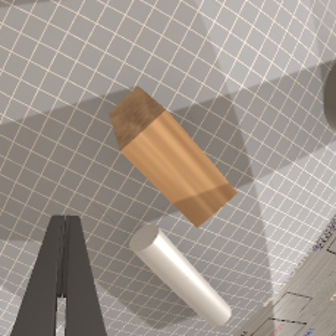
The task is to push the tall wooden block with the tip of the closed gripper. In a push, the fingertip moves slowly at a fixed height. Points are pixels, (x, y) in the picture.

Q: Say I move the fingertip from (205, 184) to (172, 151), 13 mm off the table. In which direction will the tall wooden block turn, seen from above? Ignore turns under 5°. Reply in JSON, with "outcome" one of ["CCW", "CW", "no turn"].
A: {"outcome": "no turn"}
